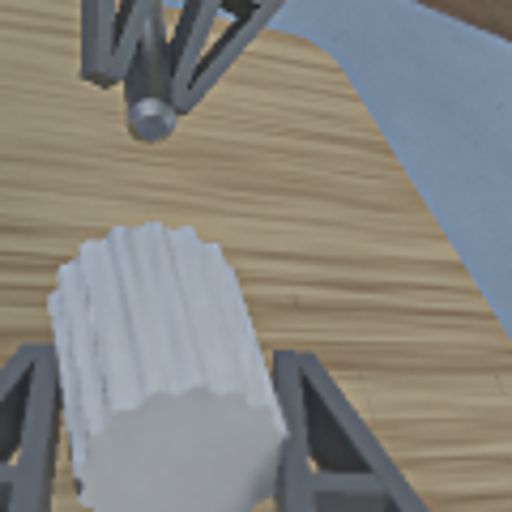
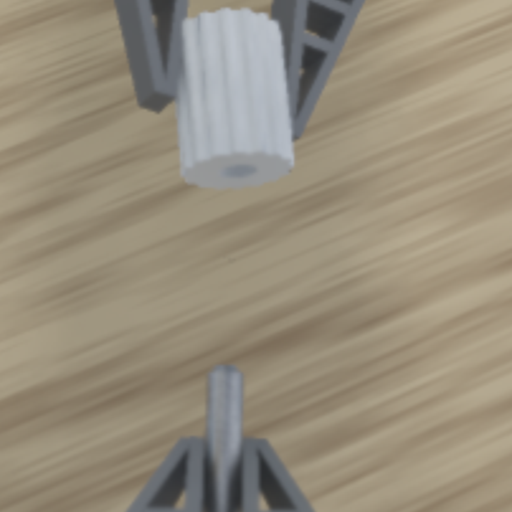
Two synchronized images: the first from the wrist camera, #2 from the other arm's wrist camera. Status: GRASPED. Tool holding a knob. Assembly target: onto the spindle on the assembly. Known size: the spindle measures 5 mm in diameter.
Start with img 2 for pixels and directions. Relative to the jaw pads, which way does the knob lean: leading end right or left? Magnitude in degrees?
Right, 10.5°
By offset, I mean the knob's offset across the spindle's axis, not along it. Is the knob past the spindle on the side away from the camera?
Yes
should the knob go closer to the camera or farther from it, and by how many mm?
closer to the camera, 1.7 mm
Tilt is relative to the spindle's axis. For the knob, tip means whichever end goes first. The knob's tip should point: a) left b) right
a
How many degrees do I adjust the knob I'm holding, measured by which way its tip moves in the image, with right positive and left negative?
-6.7°
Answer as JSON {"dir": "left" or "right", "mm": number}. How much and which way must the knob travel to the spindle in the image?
{"dir": "left", "mm": 1.1}
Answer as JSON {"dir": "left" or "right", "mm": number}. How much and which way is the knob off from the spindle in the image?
{"dir": "right", "mm": 1.1}
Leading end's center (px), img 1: (143, 298)
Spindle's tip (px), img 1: (151, 127)
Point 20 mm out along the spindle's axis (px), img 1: (160, 240)
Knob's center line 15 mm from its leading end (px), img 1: (172, 423)
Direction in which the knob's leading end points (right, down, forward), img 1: [-0.19, -0.56, 0.80]
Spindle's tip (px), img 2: (225, 365)
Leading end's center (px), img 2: (238, 171)
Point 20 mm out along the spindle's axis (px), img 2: (229, 218)
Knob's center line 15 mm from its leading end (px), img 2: (228, 68)
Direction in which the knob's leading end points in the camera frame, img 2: [0.09, 0.99, -0.12]
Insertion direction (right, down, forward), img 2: [-0.02, 0.99, -0.15]
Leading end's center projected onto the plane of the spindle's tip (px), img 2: (233, 367)
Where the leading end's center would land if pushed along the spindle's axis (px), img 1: (133, 136)
